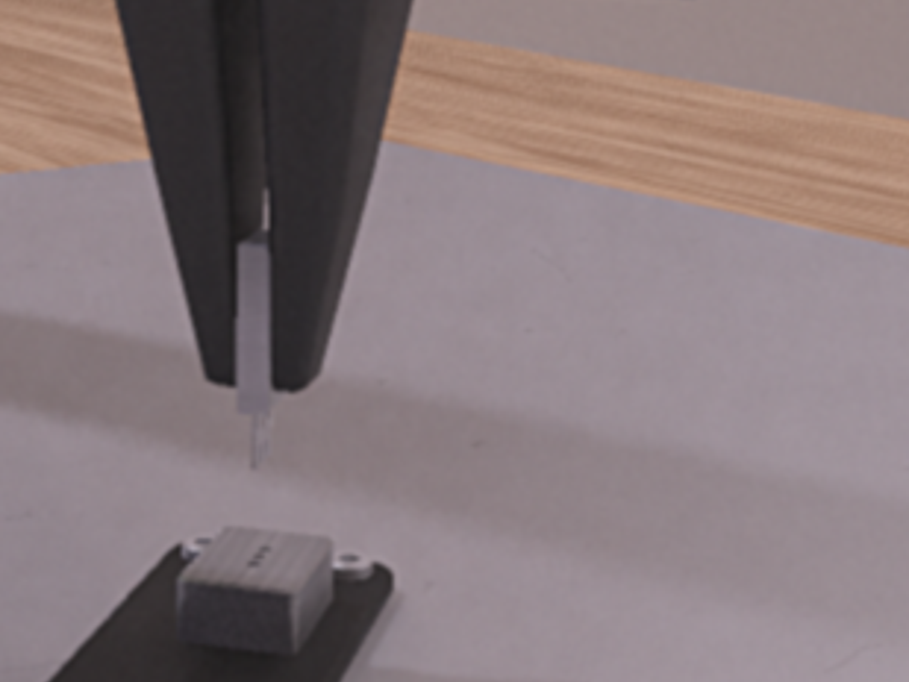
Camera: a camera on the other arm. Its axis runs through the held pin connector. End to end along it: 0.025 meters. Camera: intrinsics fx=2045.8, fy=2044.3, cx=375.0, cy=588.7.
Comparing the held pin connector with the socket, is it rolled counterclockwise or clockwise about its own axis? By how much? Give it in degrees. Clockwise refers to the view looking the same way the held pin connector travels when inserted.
0°
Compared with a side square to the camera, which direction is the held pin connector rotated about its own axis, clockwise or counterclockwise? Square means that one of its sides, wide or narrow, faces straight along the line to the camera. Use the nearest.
clockwise
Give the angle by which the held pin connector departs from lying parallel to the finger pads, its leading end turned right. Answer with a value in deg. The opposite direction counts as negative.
0
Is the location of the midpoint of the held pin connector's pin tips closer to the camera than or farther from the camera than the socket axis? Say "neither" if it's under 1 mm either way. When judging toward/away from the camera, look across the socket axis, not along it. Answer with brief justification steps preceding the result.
Leading end at (260, 461), socket at (258, 556)
Gap along the axis ≈ 11.3 mm
Pushed straight in, it lands at (258, 556)
Its miss has a component of 0.7 px closer to the camera
Scale that way ≈ 3.04 px/mm
Offset = 0.7 / 3.04 = 0.2 mm
=> neither
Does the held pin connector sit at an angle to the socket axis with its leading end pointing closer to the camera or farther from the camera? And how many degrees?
0°
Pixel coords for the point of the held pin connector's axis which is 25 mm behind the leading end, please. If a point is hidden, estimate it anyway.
(265, 239)
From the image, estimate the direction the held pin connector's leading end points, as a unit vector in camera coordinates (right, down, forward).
[-0.04, 0.93, 0.36]
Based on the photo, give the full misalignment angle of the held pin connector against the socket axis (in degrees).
0°
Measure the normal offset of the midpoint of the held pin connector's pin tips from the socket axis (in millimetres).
0.2 mm
